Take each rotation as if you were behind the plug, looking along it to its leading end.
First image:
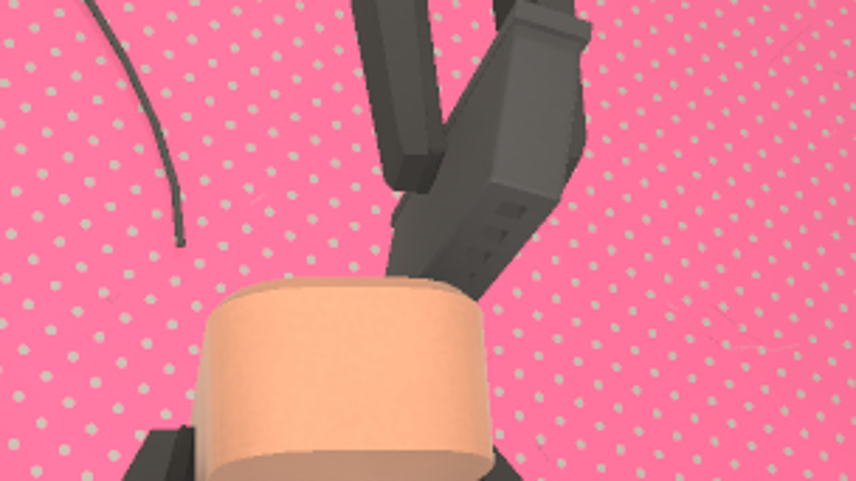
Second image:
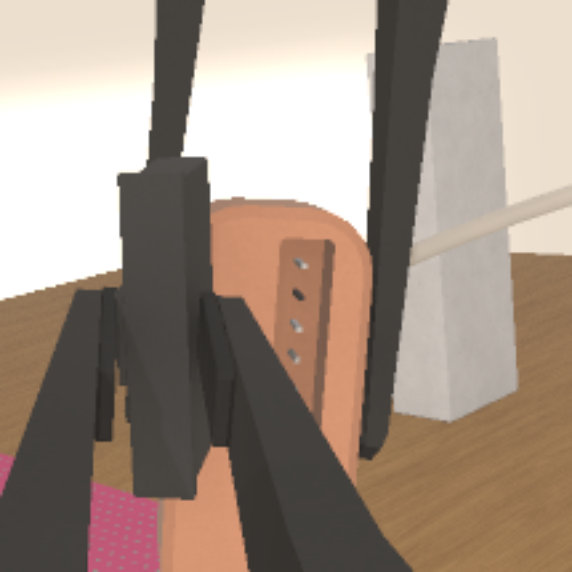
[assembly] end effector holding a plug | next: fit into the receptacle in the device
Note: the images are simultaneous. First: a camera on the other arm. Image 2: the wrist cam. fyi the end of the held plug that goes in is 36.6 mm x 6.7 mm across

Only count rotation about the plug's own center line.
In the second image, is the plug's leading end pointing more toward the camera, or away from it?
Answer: Away

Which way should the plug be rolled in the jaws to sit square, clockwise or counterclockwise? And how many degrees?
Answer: Clockwise, 6°

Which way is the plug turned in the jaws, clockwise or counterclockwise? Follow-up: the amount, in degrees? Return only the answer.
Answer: Counterclockwise, 6°
